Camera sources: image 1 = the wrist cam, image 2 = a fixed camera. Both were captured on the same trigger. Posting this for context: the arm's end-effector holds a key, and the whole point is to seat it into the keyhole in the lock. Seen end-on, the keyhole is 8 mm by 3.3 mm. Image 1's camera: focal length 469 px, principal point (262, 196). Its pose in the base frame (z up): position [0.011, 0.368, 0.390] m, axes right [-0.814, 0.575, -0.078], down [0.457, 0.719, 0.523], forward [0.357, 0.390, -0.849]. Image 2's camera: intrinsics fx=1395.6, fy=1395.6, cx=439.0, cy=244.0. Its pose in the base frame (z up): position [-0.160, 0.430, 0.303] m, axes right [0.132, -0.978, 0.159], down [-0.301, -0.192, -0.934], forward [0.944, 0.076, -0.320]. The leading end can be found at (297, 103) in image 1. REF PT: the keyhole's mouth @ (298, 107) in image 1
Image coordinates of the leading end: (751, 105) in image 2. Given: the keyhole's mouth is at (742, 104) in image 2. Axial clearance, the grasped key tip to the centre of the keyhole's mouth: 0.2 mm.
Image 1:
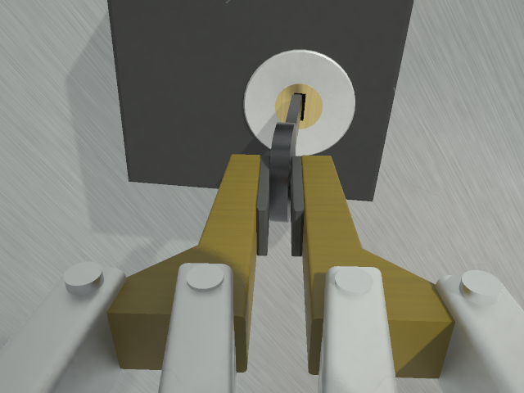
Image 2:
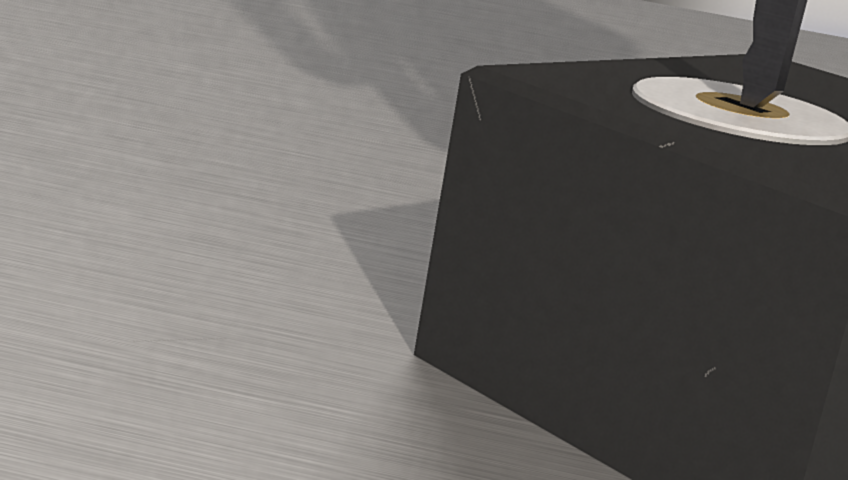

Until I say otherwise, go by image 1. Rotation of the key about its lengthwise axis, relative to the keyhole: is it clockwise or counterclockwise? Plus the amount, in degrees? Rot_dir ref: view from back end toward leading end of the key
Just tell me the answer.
3° counterclockwise
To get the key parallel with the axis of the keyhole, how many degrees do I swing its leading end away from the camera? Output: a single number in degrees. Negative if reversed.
1
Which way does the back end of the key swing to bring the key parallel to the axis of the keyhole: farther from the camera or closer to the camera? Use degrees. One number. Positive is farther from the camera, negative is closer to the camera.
-1
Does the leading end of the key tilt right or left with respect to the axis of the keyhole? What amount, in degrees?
3° right
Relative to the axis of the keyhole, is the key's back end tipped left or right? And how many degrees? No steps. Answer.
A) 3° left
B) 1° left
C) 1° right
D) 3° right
A
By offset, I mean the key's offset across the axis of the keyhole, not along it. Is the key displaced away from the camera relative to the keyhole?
No
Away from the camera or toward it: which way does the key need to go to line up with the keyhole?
away
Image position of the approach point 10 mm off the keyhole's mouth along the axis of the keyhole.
(298, 121)
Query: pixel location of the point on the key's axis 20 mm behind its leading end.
(291, 133)
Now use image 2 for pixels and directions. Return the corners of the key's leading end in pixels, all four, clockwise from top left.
(739, 103), (748, 103), (762, 107), (753, 107)
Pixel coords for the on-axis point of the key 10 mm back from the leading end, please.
(769, 35)
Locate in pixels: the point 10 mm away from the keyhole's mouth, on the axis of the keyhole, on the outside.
(758, 35)
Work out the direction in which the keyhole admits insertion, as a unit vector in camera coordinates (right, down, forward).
[-0.16, 0.93, 0.32]
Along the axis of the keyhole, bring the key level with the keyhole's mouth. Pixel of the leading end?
(750, 106)
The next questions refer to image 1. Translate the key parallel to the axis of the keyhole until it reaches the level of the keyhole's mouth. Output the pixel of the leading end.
(297, 103)
